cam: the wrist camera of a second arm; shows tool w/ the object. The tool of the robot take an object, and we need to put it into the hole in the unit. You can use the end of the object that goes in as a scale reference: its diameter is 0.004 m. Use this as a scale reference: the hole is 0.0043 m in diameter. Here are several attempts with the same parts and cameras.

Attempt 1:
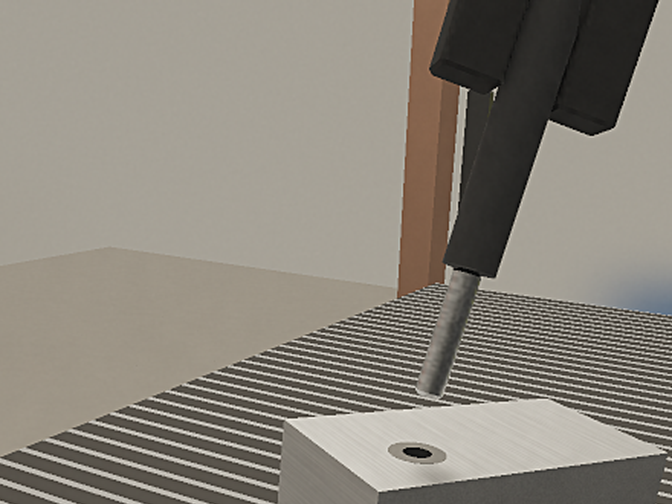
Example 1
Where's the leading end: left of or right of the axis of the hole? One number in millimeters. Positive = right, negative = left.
+0.3

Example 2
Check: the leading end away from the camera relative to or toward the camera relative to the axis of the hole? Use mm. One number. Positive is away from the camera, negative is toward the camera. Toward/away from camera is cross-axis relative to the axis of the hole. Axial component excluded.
-2.2
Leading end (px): (427, 396)

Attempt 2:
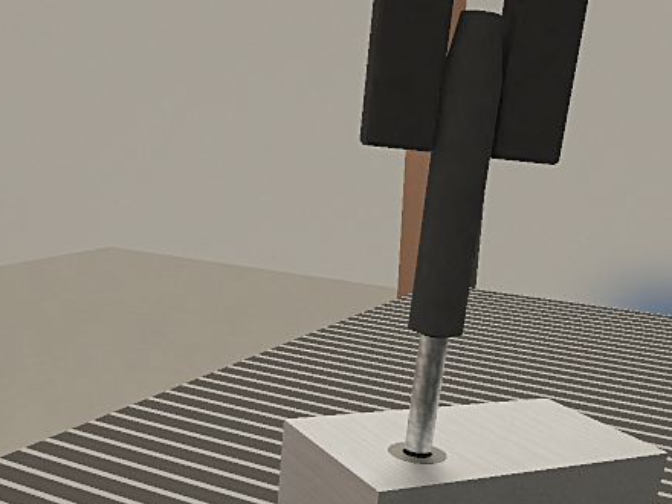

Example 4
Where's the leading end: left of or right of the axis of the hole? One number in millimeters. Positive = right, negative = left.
0.0

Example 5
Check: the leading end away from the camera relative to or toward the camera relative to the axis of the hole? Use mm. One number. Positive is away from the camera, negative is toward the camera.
0.0
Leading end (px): (417, 451)

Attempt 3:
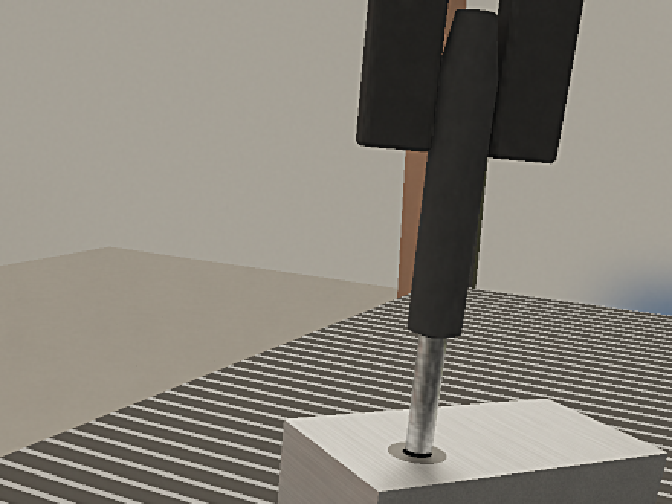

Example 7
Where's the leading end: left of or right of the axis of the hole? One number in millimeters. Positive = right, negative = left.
+0.1

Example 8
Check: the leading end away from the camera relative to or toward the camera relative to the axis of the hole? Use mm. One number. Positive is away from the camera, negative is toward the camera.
0.0
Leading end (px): (418, 452)

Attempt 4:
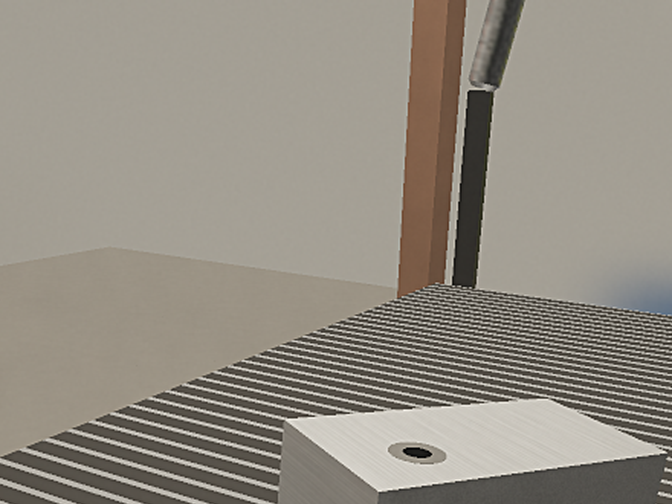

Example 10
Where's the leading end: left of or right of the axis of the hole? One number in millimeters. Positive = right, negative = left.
+1.8

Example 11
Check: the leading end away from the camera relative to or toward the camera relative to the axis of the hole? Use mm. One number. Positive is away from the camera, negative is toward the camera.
-2.7
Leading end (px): (482, 88)

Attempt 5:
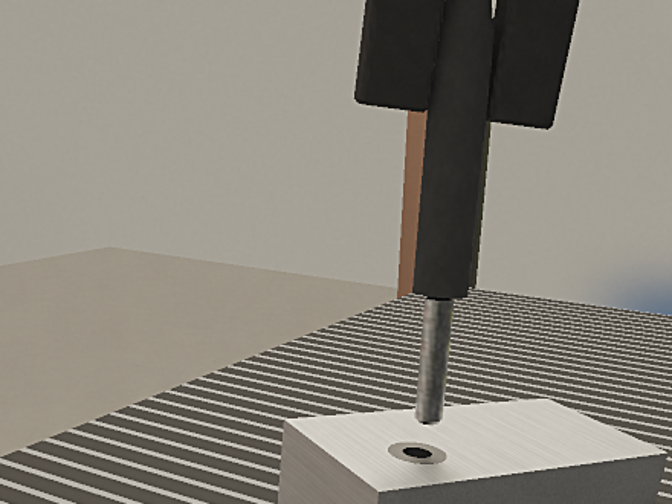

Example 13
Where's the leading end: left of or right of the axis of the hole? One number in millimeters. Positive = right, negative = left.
+0.9

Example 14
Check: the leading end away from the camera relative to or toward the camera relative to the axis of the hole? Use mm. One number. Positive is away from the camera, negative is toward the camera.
-0.6
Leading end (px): (428, 422)

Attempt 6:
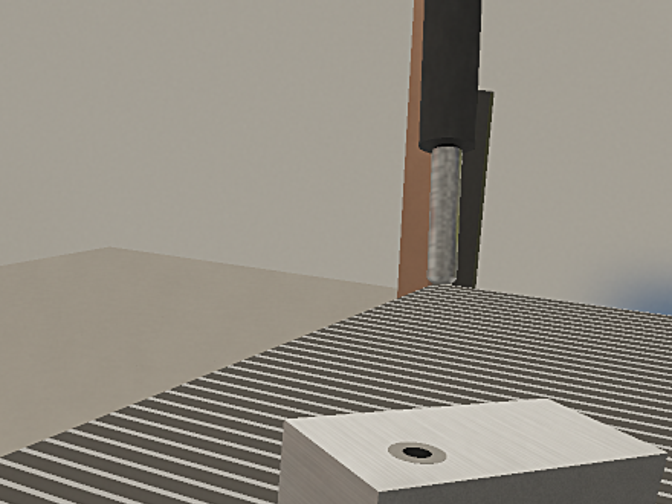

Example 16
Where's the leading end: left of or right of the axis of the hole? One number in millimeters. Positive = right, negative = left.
+0.1

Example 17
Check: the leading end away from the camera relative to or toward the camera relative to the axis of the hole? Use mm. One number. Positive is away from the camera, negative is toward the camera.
0.0
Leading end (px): (441, 282)

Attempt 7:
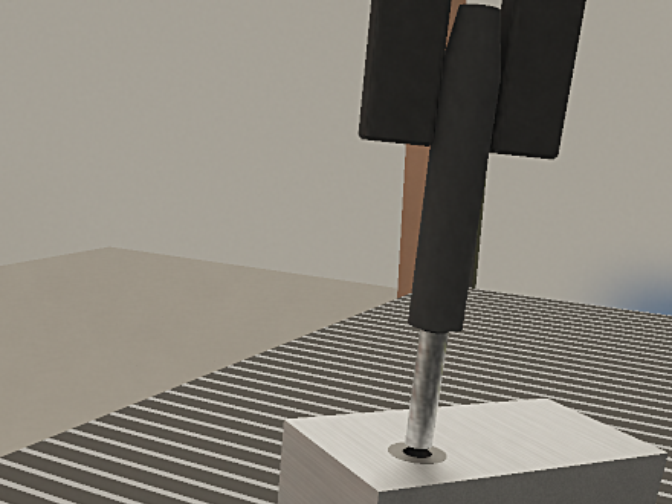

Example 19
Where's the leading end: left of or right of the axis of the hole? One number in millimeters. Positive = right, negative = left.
0.0

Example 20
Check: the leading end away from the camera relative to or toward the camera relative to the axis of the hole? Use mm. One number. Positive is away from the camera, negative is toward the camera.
0.0
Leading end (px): (418, 447)

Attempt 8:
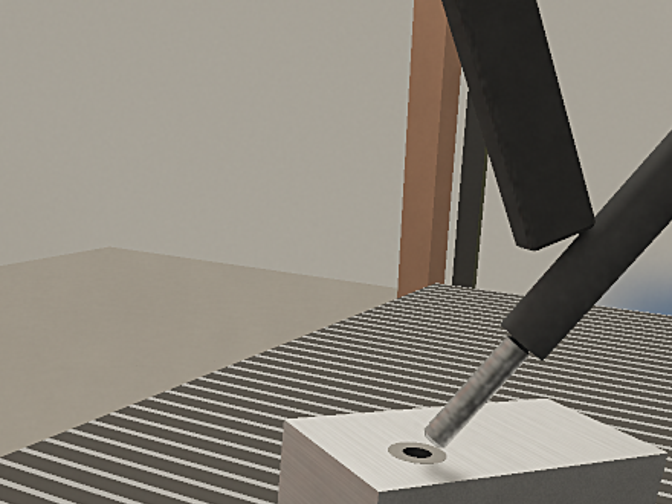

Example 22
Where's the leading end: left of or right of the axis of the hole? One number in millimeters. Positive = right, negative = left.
+1.9

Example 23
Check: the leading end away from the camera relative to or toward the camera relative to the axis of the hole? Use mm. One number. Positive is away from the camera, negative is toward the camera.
-4.2
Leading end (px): (432, 441)
